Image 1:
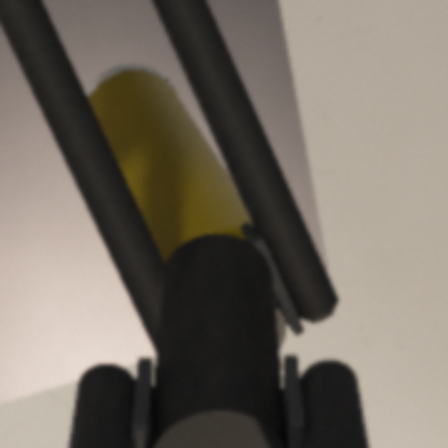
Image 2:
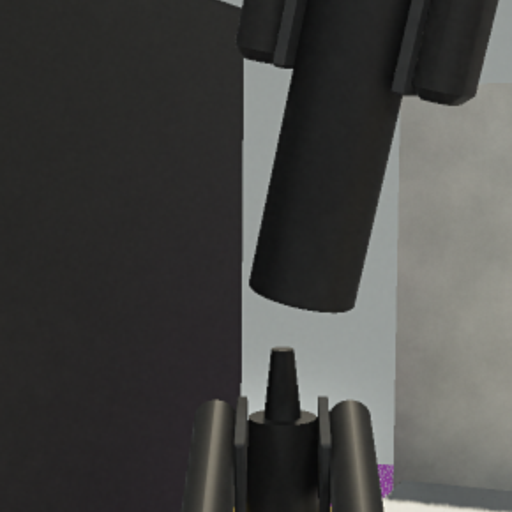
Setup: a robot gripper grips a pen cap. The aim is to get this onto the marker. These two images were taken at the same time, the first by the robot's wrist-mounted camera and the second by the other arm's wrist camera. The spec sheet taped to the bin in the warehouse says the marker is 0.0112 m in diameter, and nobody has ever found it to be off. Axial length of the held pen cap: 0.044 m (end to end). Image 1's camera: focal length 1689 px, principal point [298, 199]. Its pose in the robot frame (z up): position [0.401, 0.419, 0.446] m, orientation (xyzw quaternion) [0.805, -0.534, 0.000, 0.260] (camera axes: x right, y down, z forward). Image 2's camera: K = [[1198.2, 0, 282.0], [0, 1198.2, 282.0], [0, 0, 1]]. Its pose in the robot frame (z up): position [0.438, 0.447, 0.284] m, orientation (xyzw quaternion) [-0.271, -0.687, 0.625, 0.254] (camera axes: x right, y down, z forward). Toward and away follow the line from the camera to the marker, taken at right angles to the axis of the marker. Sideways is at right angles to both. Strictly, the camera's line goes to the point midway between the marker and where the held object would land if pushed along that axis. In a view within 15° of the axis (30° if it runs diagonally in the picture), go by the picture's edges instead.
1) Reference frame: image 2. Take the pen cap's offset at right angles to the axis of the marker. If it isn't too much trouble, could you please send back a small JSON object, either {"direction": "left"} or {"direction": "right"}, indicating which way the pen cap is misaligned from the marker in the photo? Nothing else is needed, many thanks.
{"direction": "right"}

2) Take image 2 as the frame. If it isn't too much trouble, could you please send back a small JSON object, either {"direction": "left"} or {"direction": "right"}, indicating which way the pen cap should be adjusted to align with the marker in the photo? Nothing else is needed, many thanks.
{"direction": "left"}

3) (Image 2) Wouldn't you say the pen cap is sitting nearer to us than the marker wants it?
Yes

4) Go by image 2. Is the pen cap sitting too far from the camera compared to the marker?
No

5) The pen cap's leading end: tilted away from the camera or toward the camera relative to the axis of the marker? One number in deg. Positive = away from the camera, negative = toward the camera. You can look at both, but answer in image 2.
5

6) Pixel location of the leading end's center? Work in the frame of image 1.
[217, 284]

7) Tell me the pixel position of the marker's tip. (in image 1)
[270, 367]

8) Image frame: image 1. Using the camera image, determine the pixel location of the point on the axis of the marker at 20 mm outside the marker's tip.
[312, 443]

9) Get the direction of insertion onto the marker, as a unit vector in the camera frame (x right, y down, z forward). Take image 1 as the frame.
[-0.27, -0.38, 0.89]

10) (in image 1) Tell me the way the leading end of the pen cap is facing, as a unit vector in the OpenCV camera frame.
[-0.05, -0.38, 0.93]

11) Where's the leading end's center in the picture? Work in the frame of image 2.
[301, 296]

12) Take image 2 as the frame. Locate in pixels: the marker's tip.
[282, 348]

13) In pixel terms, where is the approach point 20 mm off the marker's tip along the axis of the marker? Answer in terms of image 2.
[282, 213]

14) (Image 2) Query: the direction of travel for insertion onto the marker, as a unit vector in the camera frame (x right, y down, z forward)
[0.00, 0.99, 0.14]

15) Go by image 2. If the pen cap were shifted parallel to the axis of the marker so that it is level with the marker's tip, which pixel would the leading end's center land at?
[301, 379]

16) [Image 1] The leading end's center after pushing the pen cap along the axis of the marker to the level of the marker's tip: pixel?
[197, 248]

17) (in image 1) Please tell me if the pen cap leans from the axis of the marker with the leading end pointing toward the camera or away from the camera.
away

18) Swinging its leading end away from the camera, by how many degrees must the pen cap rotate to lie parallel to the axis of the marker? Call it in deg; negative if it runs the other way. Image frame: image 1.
-6
